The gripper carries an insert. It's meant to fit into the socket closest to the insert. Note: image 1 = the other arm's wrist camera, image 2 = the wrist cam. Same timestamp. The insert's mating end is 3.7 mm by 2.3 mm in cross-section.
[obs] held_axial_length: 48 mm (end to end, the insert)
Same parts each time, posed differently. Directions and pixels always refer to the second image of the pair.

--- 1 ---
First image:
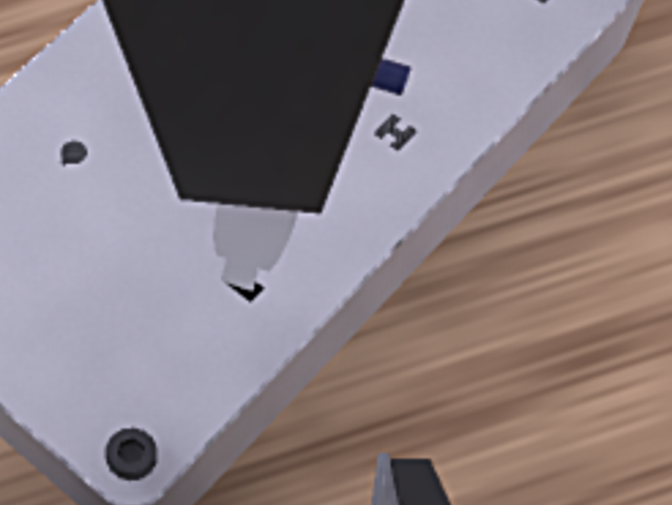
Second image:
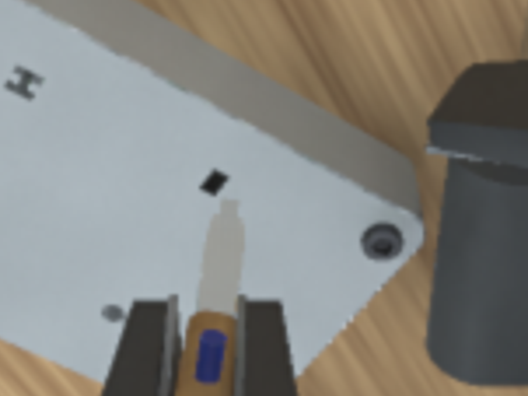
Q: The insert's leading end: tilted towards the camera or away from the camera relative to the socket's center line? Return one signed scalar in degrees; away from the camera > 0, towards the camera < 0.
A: 7
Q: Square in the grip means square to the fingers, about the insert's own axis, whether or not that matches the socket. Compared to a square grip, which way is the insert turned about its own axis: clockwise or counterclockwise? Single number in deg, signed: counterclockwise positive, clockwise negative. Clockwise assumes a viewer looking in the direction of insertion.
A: -9
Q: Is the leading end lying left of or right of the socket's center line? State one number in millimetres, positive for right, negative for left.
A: 2
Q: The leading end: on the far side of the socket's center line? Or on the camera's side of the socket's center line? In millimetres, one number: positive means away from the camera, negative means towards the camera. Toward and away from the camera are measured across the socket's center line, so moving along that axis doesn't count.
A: 0
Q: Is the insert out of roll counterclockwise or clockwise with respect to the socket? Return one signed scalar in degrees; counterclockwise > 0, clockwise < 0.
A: 25
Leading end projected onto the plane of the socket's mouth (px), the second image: (229, 185)

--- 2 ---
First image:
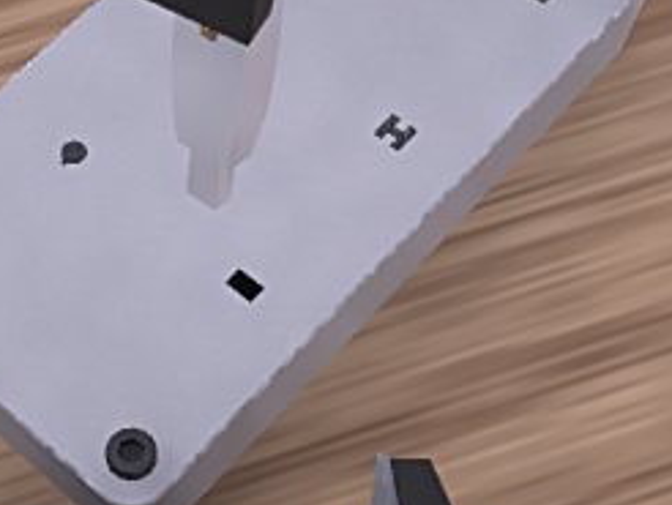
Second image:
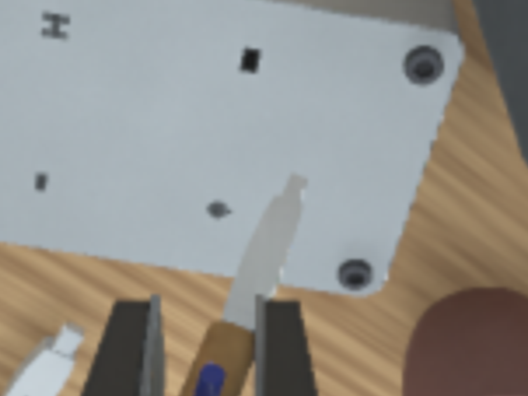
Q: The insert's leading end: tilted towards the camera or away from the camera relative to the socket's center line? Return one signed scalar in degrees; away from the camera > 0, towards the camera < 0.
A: -4
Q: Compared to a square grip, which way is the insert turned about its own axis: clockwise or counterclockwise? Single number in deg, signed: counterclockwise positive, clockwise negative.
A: -13
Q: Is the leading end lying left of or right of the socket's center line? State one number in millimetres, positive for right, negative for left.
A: 6
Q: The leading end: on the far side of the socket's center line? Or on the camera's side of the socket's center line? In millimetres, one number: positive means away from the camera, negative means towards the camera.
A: 1
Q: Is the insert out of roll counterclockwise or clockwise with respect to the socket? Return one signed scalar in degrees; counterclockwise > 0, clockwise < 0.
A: -2
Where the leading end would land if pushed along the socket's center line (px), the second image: (294, 67)

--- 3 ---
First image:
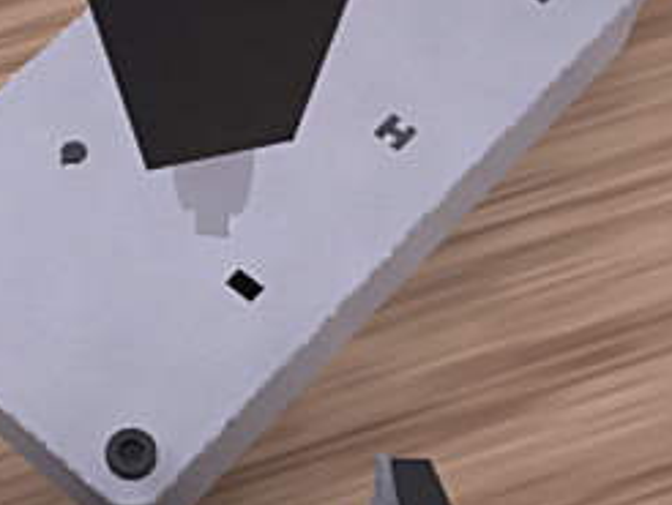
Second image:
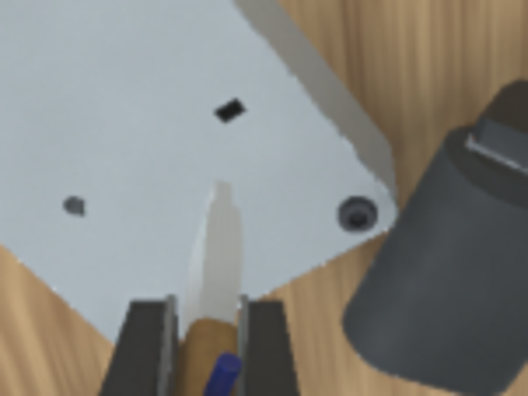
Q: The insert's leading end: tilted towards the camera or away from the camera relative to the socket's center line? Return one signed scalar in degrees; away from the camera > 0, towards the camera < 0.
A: 1
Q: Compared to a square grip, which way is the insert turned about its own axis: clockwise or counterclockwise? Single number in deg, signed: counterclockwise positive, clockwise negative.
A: -19
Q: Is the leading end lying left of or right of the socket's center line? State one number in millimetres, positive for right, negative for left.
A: -1
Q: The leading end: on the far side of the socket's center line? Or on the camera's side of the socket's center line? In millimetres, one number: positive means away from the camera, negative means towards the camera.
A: 4
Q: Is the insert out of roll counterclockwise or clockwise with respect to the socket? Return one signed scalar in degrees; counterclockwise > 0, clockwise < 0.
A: 36
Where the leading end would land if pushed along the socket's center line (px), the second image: (223, 132)

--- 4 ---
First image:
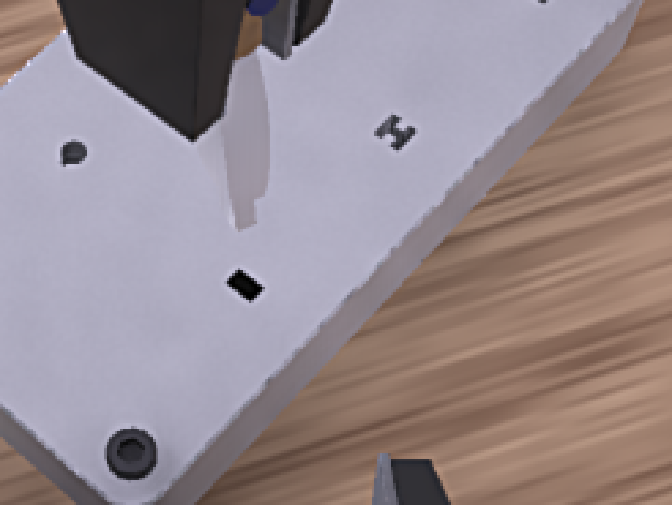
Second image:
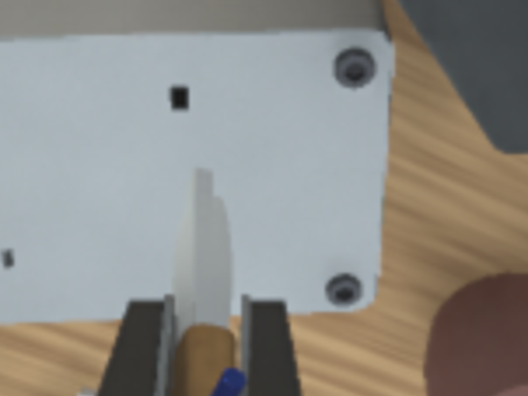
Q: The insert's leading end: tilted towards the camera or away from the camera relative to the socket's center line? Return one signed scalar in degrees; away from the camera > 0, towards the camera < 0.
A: -5
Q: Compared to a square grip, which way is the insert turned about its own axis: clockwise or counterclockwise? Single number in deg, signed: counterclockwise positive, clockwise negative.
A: -21
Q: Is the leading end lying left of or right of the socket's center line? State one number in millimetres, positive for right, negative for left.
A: 3
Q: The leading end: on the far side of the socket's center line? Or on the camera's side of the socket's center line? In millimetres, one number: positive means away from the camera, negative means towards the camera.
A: -1
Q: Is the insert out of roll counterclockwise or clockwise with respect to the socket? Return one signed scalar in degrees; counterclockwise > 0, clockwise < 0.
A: -21
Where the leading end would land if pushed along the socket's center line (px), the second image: (199, 92)

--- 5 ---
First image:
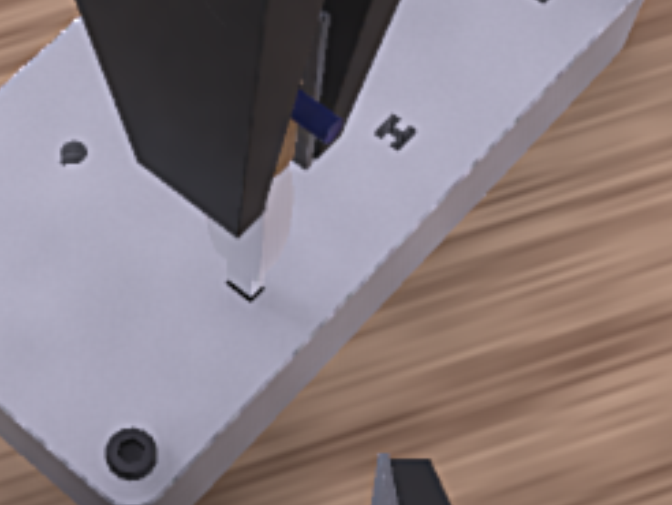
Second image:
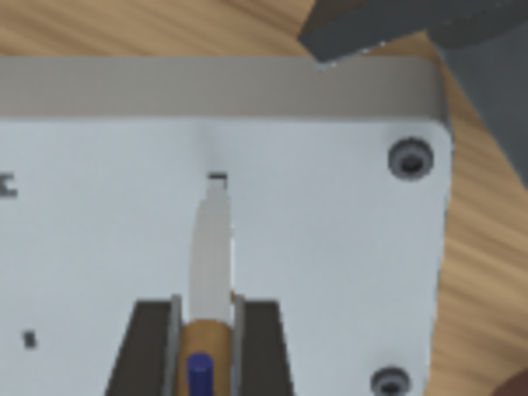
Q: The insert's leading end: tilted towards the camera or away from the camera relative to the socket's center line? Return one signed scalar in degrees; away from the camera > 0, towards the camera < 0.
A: 0
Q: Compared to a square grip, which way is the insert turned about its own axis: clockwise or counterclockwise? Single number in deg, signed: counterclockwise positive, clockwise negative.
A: 0
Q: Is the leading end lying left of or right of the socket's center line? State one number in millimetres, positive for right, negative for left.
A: 0
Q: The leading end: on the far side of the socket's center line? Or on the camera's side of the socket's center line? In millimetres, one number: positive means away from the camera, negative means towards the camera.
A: 0
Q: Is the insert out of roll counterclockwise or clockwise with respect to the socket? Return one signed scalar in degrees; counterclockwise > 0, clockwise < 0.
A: 0
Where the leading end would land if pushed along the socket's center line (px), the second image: (217, 185)
